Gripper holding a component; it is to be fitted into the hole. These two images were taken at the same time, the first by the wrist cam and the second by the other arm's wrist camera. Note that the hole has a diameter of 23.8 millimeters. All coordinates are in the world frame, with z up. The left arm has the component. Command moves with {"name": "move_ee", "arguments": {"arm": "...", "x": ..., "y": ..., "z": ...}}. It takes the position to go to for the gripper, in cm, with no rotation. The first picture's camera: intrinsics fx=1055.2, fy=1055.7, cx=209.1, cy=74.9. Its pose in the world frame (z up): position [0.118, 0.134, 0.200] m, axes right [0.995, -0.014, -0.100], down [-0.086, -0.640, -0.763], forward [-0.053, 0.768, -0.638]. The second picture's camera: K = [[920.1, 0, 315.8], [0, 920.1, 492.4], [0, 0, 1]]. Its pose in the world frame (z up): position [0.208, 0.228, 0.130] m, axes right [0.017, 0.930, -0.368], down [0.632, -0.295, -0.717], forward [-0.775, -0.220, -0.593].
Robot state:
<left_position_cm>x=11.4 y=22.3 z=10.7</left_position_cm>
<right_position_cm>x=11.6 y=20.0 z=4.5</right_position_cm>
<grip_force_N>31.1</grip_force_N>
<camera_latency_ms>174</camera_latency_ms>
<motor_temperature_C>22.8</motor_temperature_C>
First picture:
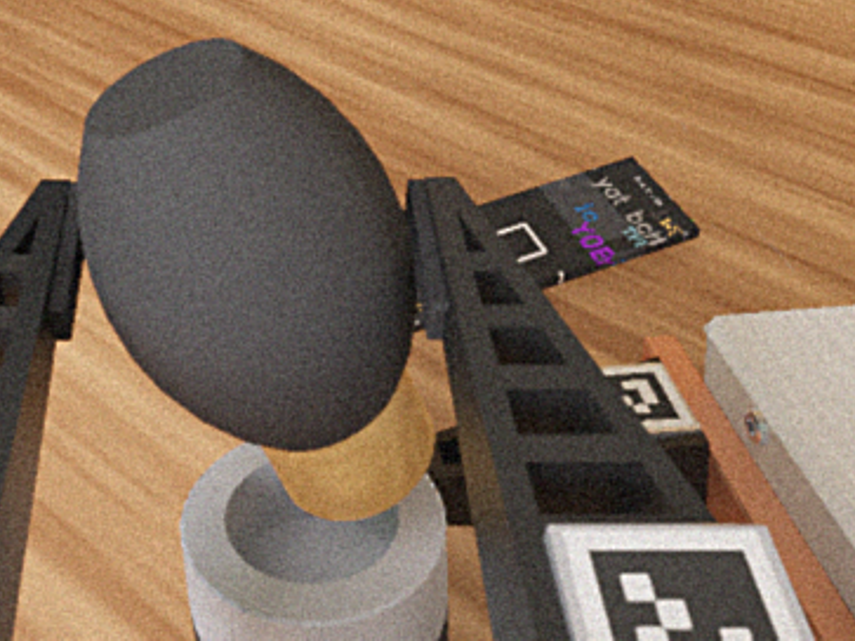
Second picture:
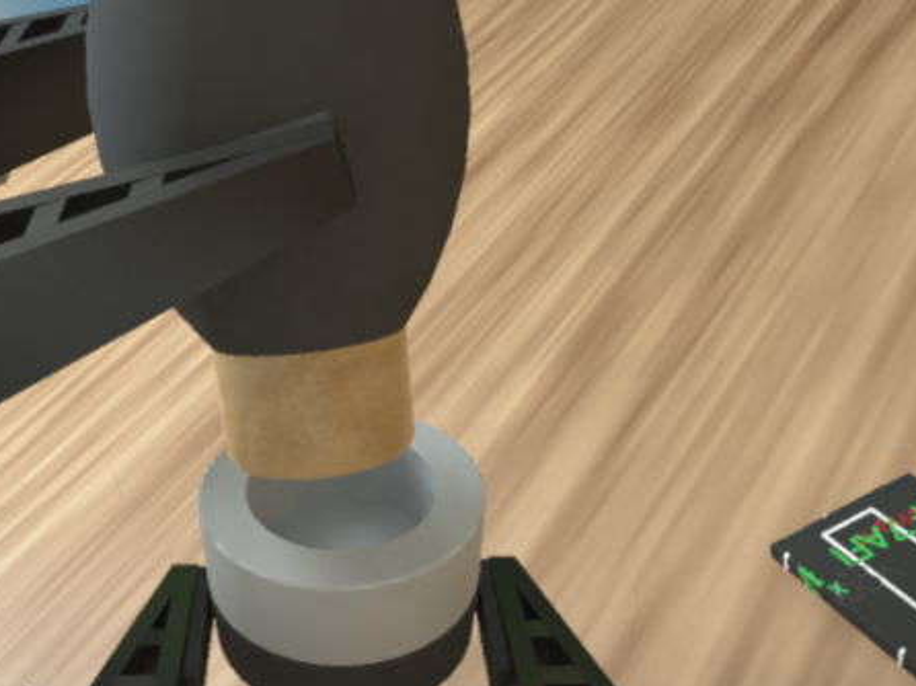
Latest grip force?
31.1 N

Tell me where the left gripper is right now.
x=11.4 y=22.3 z=10.7

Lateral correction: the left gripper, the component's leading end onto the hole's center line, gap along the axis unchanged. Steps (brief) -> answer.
Now at x=11.4 y=22.3 z=10.7
Move by x=-0.7 y=0.2 z=-0.1
x: 11.4 - 0.7 = 10.7
y: 22.3 + 0.2 = 22.5
z: 10.7 - 0.1 = 10.6
=> {"name": "move_ee", "arguments": {"arm": "left", "x": 10.7, "y": 22.5, "z": 10.6}}
